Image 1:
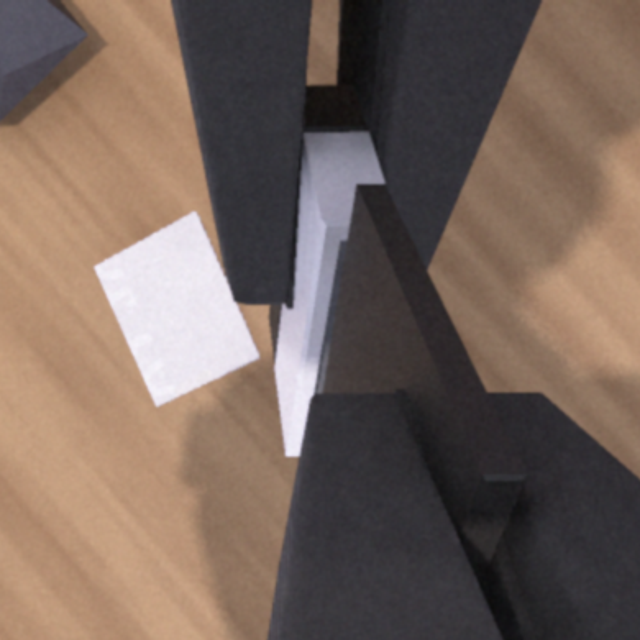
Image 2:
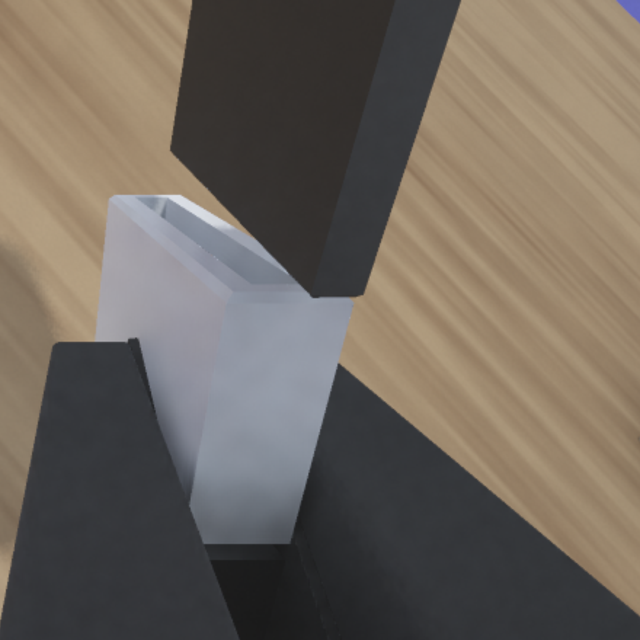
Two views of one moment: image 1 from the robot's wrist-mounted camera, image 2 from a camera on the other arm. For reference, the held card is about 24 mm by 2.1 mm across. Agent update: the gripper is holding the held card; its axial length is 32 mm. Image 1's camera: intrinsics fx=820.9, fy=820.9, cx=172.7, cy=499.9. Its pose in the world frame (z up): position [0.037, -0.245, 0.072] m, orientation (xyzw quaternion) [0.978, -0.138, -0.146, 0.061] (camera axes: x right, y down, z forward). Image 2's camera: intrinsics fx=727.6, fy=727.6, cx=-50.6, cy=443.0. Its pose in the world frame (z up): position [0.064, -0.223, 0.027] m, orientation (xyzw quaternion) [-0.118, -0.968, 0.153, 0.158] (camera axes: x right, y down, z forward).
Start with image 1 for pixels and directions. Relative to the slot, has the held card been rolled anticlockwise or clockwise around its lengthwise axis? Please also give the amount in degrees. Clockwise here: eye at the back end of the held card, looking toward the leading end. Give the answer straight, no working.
1 deg clockwise
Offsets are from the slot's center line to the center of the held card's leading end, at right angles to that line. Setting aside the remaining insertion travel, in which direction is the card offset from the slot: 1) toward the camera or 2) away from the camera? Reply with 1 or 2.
1
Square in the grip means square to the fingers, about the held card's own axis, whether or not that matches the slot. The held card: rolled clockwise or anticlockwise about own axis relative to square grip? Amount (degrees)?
0 deg
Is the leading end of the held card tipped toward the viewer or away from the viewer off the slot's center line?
Away
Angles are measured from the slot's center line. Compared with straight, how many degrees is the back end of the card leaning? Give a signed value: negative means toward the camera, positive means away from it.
-6°
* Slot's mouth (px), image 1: (333, 357)
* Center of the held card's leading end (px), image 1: (345, 323)
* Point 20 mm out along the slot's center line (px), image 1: (368, 534)
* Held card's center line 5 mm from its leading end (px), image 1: (356, 358)
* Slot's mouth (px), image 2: (199, 230)
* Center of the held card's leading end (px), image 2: (241, 208)
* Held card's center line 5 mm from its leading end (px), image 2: (262, 107)
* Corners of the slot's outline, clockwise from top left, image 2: (135, 197), (167, 197), (303, 284), (251, 284)
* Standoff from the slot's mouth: 2 mm
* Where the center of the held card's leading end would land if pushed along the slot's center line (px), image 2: (233, 252)
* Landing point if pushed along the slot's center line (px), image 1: (341, 306)
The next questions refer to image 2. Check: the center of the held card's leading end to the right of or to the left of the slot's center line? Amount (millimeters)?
2 mm right
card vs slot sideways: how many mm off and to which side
2 mm, right
